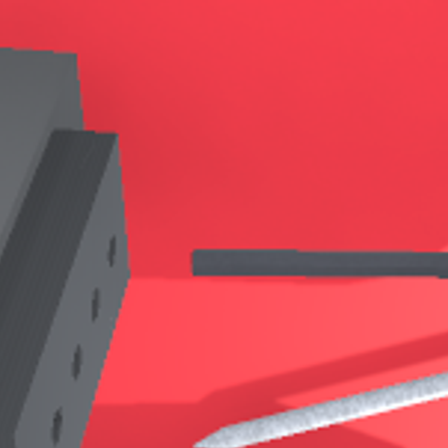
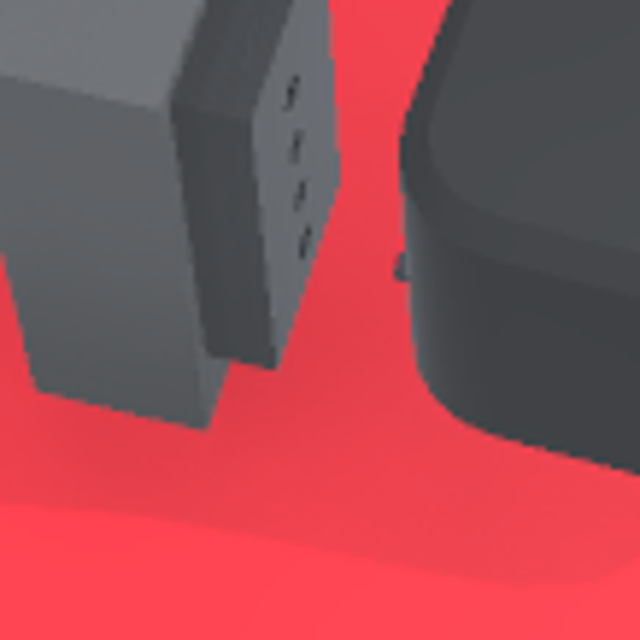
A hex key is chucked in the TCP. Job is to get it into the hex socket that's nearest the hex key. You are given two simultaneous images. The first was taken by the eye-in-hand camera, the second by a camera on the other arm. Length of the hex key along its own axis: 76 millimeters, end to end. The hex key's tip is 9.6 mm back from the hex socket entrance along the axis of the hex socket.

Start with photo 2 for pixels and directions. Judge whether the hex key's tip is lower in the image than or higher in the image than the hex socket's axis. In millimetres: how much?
lower, 0.1 mm
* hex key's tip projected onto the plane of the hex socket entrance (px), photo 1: [111, 256]
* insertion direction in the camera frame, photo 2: [-0.97, -0.22, 0.10]
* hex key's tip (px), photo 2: [396, 265]
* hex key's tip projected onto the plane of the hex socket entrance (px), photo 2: [303, 243]
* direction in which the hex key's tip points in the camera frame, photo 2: [-0.98, -0.19, 0.06]
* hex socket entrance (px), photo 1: [112, 251]

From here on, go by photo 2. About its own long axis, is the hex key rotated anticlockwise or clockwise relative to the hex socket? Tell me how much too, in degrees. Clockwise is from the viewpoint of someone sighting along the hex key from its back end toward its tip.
Hard to tell from this view: somewhere between 19.0° clockwise and 21.0° anticlockwise. A closer look or another angle would help.
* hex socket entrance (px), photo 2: [304, 243]

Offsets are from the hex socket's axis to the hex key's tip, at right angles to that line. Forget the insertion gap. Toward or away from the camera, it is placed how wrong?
Too much toward the camera

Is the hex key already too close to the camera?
Yes
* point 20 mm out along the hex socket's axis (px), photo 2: [500, 288]
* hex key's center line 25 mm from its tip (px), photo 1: [402, 264]
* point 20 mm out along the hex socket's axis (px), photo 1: [281, 261]
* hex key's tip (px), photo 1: [193, 261]
